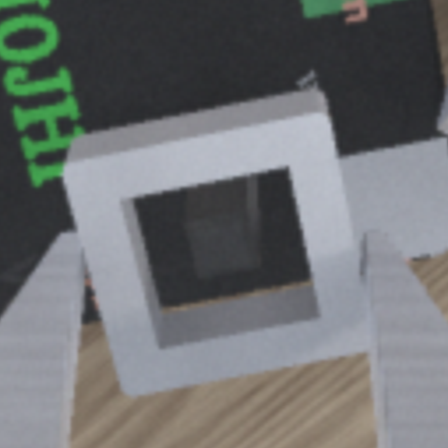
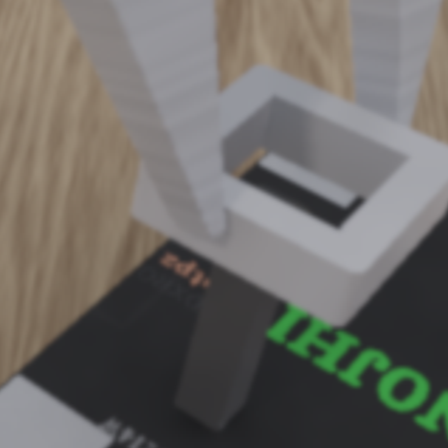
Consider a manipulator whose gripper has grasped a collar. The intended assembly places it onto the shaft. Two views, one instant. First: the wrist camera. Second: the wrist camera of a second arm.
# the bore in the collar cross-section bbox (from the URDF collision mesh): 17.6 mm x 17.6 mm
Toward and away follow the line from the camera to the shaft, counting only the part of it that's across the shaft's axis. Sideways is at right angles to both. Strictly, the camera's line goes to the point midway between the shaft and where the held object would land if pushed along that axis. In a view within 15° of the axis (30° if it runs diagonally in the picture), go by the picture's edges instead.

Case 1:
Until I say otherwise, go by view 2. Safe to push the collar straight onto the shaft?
Yes. It's lined up and straight, so guide it straight on.
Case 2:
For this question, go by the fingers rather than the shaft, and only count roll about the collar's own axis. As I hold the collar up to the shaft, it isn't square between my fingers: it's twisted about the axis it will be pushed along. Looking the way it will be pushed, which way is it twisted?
Counterclockwise
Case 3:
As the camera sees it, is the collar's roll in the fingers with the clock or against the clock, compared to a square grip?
against the clock
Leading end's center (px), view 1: (222, 228)
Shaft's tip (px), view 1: (222, 248)
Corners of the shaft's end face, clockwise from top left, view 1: (195, 232), (240, 223), (249, 264), (205, 273)
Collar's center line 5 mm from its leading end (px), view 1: (222, 247)
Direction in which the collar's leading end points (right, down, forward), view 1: [-0.03, -0.36, 0.93]
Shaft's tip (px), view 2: (270, 203)
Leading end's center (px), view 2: (287, 212)
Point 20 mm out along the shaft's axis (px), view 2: (313, 64)
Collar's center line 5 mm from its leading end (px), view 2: (297, 180)
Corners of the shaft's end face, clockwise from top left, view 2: (241, 203), (262, 184), (299, 203), (278, 223)
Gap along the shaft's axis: 0.4 mm
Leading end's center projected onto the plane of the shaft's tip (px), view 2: (287, 214)
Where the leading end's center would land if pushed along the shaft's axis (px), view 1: (222, 227)
